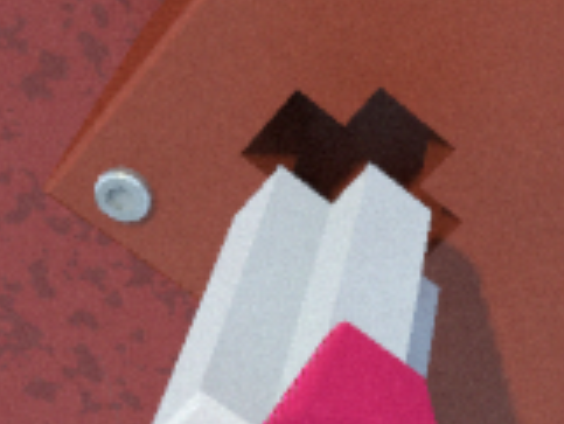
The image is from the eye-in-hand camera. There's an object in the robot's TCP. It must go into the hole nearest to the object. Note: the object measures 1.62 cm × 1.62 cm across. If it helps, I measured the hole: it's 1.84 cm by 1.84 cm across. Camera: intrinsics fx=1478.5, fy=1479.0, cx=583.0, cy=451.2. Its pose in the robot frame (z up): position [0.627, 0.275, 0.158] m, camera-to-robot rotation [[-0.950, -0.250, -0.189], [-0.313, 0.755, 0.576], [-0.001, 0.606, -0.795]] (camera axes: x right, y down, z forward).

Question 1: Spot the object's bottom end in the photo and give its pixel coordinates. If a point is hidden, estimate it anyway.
(339, 249)
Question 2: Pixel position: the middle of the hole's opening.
(352, 188)
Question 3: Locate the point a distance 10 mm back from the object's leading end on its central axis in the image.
(322, 314)
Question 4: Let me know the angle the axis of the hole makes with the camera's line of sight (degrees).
29
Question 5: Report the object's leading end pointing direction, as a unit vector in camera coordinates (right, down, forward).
[0.00, -0.60, 0.80]
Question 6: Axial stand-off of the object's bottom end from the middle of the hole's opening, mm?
12 mm
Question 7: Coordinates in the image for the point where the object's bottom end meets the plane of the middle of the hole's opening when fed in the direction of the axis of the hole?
(358, 179)
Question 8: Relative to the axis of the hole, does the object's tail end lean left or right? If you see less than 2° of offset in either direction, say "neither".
neither
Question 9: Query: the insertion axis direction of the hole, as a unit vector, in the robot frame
[0.00, 0.00, -1.00]
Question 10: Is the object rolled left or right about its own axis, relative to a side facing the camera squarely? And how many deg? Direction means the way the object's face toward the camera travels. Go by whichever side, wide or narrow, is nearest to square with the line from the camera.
25° right
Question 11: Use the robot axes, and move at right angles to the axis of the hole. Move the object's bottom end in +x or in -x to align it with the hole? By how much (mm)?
0 mm
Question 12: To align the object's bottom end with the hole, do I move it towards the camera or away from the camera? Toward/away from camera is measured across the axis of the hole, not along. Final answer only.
Away
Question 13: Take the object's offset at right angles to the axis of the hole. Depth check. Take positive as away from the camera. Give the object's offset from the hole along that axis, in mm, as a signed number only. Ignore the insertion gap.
-1
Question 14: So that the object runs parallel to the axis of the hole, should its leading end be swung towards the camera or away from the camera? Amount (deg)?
0°
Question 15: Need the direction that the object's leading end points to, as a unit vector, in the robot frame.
[0.00, 0.01, -1.00]
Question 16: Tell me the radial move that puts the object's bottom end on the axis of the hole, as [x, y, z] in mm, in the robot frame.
[0.3, 1.0, 0.0]
